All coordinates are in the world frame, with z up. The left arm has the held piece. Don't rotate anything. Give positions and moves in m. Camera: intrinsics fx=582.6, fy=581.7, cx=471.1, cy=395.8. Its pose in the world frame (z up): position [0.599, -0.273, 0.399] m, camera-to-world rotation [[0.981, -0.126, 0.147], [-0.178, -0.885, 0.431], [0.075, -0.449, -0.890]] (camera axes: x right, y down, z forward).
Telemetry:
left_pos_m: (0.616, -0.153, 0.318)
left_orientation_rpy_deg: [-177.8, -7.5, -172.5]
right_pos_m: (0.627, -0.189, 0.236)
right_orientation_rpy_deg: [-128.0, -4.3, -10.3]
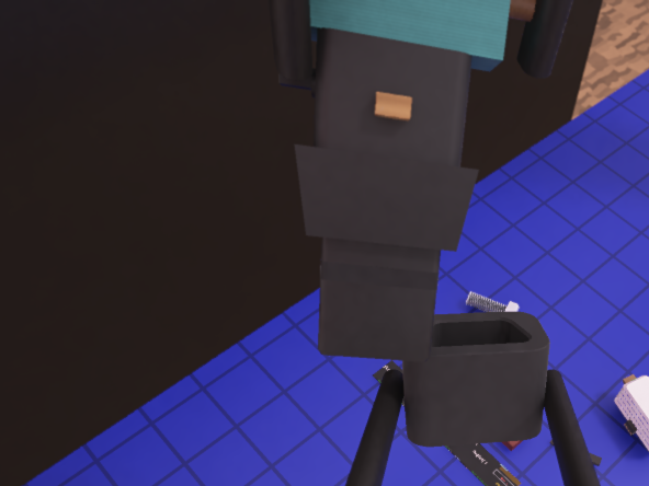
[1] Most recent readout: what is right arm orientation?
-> [-128.0, -4.3, -10.3]
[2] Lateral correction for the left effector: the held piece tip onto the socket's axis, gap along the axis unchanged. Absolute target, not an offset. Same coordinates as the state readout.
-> (0.645, -0.138, 0.307)
